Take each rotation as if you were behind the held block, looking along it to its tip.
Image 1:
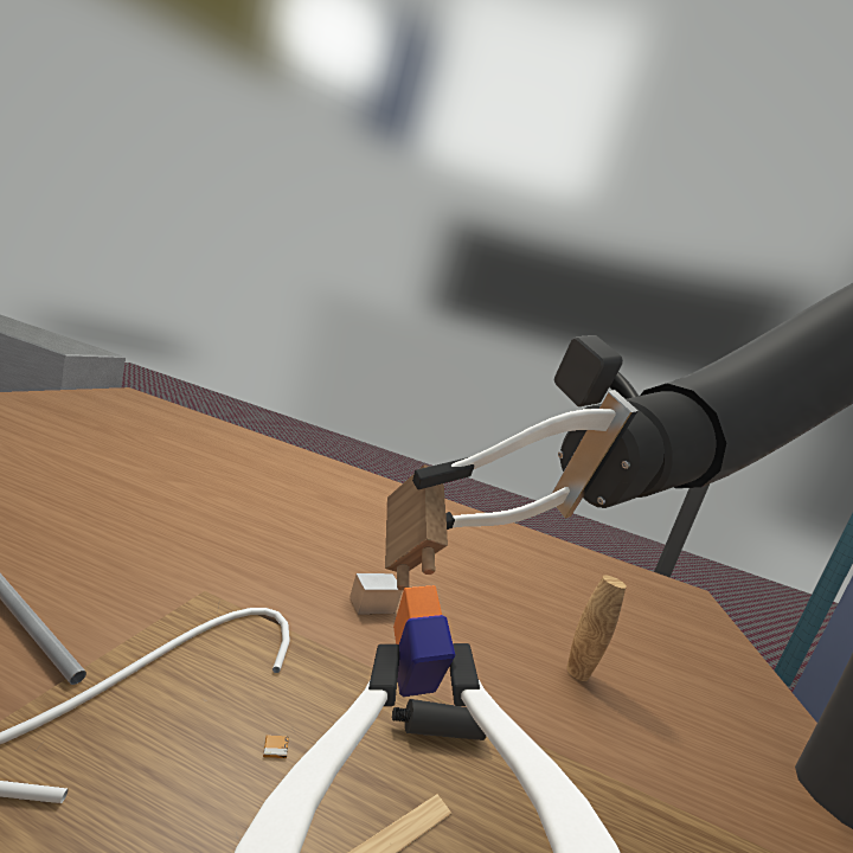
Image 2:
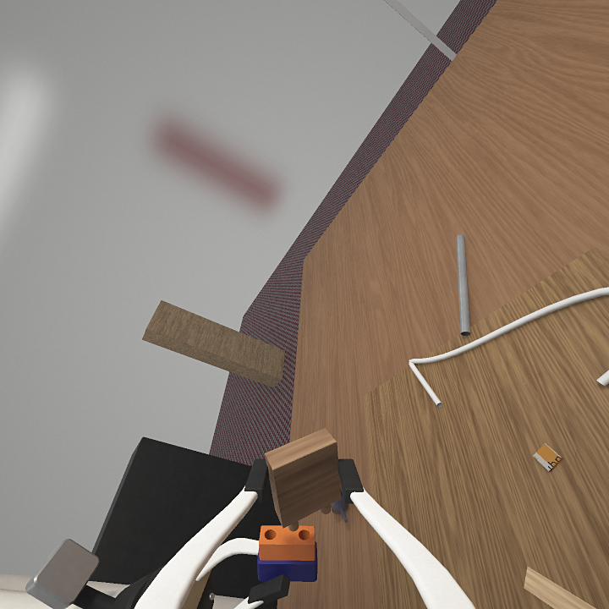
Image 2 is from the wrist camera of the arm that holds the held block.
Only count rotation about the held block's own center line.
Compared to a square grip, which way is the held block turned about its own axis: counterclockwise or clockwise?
Counterclockwise
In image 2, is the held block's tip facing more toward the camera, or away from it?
Away
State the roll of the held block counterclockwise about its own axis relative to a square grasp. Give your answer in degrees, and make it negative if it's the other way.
25
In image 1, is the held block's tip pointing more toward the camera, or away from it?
Toward
